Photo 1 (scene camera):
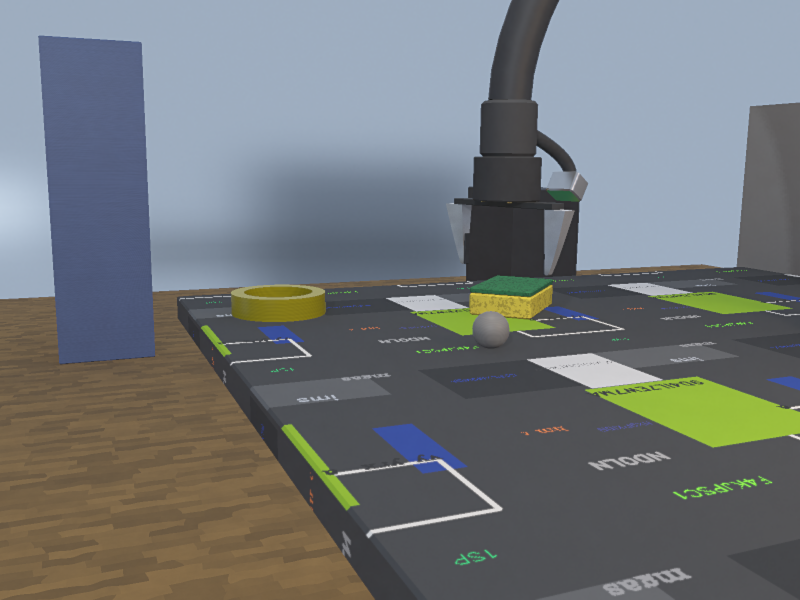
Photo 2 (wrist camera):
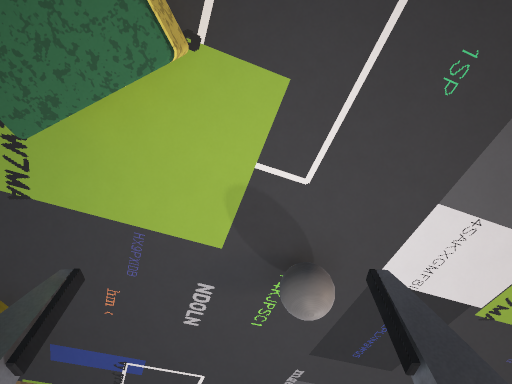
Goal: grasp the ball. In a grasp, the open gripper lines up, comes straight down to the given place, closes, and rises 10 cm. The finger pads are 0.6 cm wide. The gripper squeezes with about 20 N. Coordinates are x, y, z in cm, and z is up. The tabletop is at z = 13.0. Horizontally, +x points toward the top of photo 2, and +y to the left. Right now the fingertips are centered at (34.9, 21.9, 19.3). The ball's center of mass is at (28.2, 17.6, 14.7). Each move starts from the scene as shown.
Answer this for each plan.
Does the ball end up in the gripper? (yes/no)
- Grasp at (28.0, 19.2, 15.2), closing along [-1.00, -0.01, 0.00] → no
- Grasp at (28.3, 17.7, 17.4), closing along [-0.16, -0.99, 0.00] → no
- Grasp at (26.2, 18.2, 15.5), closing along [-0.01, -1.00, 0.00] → no
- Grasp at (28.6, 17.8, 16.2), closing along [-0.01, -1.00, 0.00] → no
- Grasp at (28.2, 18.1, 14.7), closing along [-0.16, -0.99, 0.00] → yes
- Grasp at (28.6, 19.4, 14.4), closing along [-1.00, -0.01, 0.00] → no
